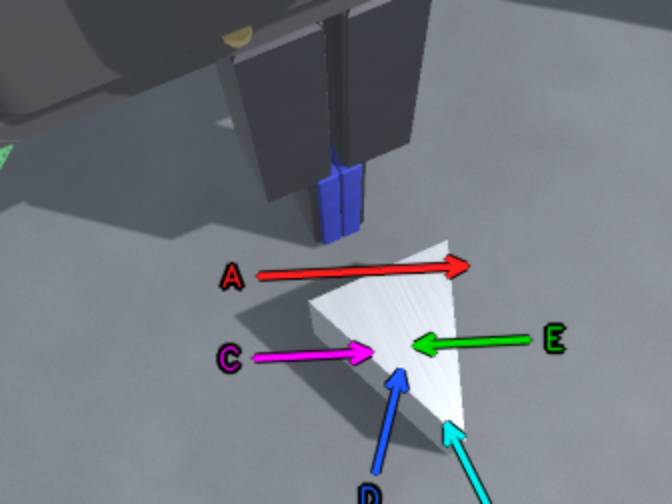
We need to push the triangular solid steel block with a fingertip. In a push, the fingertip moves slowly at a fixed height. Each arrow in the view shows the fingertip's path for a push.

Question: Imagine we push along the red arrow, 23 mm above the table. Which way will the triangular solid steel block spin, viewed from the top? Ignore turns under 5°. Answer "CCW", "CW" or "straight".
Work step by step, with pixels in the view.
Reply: The push goes from (260, 276) to (464, 266).
In the view, it goes mostly right.
The center of mass is at (402, 341). Projected to the push's height, it's at (404, 332).
The push's line passes above the center of mass.
Pushing right, above the center of mass, turns it clockwise.
Answer: CW
